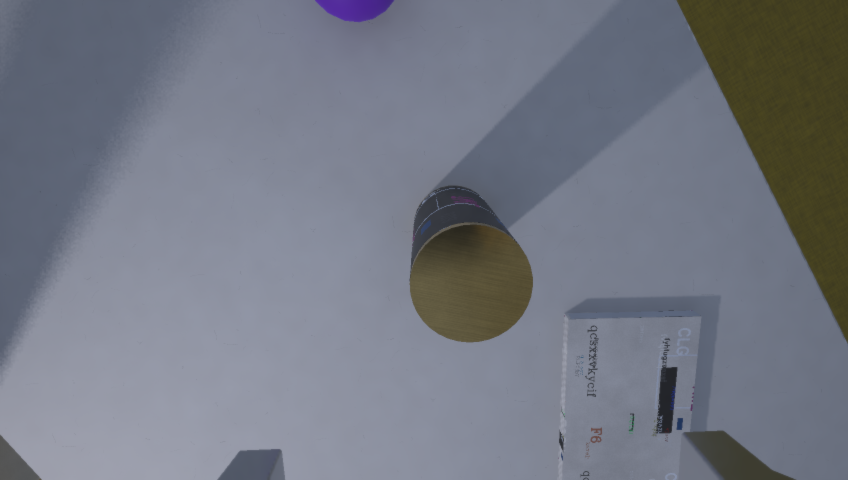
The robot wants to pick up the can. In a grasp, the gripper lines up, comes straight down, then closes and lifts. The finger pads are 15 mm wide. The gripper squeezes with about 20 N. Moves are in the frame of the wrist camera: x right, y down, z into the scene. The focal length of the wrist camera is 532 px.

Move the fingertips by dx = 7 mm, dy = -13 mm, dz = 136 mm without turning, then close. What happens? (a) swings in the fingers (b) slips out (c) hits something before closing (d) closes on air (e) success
b

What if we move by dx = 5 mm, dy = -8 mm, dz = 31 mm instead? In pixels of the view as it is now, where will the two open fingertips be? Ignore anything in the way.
(330, 400) and (642, 387)

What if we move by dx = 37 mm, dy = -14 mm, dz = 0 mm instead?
(452, 415) and (847, 398)

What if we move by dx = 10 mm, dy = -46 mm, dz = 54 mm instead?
(359, 261) and (629, 249)

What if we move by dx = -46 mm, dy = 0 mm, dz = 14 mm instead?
(115, 453) and (467, 438)

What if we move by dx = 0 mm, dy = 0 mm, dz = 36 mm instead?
(317, 422) and (618, 409)
